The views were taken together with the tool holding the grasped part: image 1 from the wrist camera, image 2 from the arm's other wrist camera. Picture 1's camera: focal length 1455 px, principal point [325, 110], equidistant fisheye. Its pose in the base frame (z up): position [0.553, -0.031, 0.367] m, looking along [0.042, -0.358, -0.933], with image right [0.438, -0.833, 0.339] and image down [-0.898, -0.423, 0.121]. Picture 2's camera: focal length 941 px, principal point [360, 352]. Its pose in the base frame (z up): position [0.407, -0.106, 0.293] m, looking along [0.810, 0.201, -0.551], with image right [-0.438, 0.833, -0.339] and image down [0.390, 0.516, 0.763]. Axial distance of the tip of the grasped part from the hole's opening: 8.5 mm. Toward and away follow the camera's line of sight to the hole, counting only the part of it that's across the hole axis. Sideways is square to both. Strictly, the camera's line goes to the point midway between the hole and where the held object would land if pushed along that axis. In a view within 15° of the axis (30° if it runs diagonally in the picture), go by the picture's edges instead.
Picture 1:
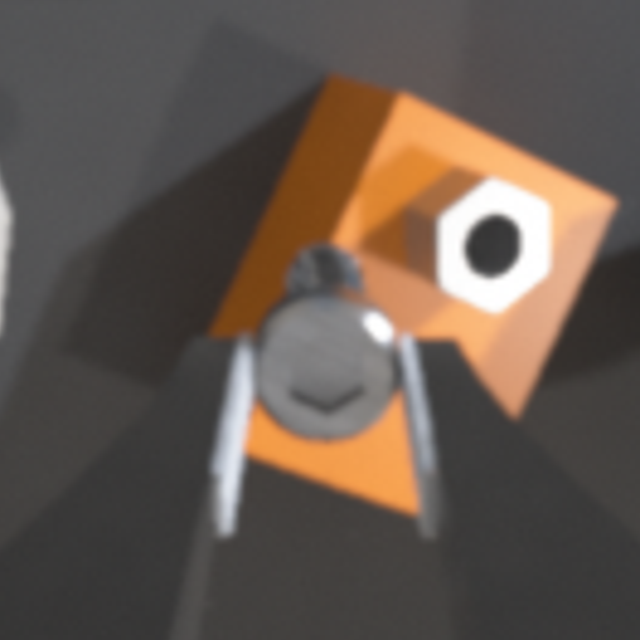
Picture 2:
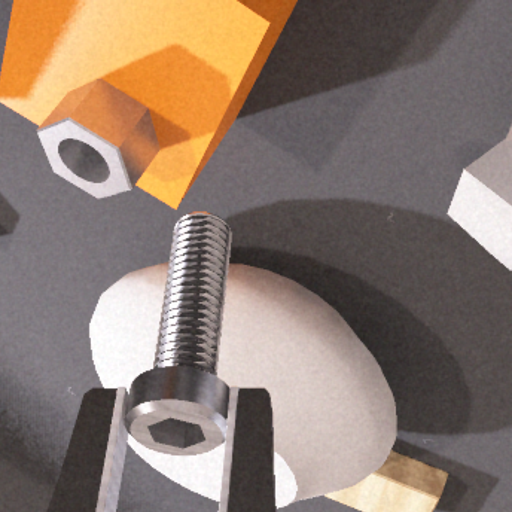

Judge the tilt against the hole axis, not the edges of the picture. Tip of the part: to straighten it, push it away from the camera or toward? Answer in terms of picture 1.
Toward
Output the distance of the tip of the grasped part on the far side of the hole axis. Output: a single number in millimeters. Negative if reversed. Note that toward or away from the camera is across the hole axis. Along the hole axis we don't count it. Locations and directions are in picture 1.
-24.1
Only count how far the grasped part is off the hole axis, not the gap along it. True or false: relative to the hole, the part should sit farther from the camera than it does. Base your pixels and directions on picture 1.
True
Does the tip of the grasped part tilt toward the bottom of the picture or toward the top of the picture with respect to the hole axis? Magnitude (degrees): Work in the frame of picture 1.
10 deg up
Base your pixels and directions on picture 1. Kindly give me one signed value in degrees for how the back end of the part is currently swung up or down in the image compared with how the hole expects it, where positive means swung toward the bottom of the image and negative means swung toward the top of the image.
+10°
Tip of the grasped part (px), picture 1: [325, 280]
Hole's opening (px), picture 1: [494, 246]
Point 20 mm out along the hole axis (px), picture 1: [563, 278]
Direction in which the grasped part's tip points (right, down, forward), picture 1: [0.00, -0.12, 0.99]
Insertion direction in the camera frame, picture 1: [-0.34, -0.12, 0.93]
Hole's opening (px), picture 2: [83, 161]
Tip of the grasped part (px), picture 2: [203, 230]
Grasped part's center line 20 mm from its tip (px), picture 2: [191, 322]
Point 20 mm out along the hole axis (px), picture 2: [25, 237]
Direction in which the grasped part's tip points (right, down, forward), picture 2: [0.00, -0.81, 0.58]
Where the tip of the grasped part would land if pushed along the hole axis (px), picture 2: [224, 197]
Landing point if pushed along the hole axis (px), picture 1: [303, 265]
